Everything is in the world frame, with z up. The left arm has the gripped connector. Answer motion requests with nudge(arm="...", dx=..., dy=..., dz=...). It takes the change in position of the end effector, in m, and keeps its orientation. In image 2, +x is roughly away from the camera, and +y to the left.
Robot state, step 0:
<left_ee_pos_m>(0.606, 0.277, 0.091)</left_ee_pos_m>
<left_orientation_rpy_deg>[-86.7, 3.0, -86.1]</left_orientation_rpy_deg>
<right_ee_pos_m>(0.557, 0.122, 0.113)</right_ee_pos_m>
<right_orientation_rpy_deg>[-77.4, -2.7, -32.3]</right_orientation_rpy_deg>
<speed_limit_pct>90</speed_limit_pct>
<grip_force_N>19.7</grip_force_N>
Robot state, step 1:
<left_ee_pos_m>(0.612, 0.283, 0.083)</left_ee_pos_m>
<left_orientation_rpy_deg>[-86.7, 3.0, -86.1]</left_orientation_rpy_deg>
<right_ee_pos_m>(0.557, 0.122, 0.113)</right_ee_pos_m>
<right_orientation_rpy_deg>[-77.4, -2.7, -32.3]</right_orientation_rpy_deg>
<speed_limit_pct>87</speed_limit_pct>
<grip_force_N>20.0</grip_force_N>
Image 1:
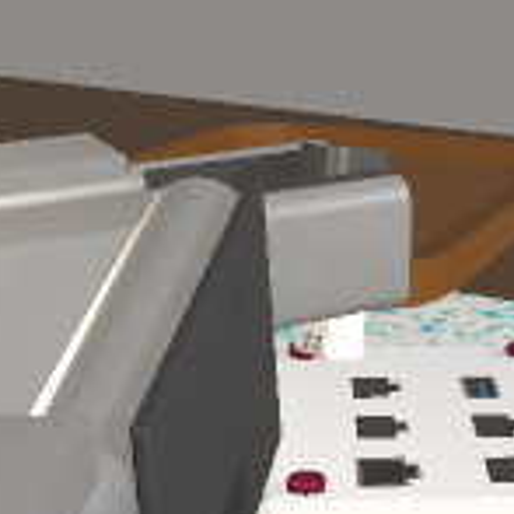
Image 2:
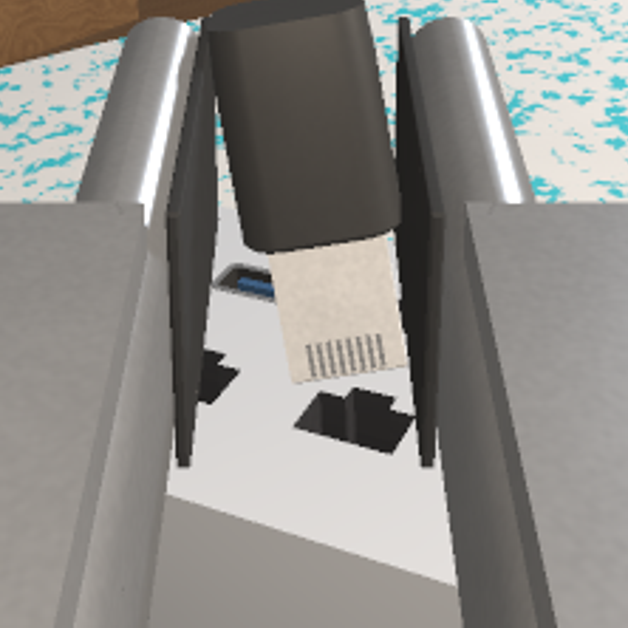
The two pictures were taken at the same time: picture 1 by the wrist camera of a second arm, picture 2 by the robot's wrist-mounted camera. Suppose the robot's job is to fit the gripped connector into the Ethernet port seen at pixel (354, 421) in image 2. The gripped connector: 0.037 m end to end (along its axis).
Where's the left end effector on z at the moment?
0.083 m
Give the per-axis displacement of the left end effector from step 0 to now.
(0.006, 0.006, -0.008)
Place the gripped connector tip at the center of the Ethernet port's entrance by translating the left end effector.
nudge(arm="left", dx=0.010, dy=0.000, dz=-0.015)
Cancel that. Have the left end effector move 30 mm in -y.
nudge(arm="left", dx=0.000, dy=-0.030, dz=0.000)
